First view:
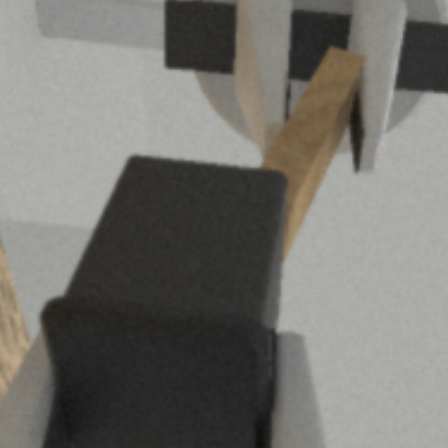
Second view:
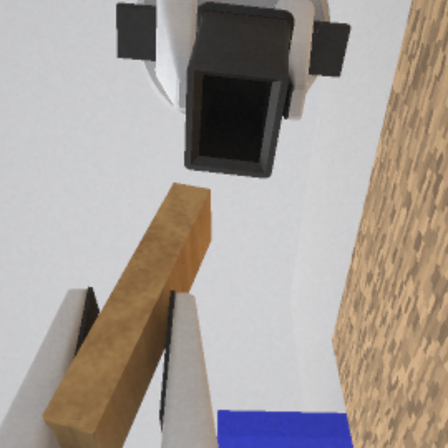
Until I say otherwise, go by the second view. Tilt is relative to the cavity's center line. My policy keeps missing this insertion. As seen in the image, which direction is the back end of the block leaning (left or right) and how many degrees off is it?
Left, 11 degrees
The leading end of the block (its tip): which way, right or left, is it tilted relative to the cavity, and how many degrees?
Right, 11°
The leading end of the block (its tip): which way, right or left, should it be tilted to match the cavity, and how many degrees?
Left, 11°
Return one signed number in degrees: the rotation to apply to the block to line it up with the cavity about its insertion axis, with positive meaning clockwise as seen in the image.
5
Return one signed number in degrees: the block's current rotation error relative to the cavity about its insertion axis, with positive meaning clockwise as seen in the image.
-5
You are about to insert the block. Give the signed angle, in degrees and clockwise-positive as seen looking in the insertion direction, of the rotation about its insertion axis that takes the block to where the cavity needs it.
+5°
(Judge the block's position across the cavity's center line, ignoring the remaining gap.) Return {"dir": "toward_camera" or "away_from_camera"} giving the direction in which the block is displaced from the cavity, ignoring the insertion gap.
{"dir": "away_from_camera"}
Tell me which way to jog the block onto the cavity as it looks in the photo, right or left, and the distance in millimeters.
Right, 6.3 millimeters
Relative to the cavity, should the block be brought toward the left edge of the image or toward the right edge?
It should be brought toward the right edge.
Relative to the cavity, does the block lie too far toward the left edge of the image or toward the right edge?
It lies too far toward the left edge.
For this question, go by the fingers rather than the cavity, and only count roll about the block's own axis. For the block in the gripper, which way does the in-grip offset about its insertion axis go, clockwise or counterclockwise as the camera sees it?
counterclockwise
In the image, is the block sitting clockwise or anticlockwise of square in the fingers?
anticlockwise
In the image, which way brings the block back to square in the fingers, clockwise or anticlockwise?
clockwise
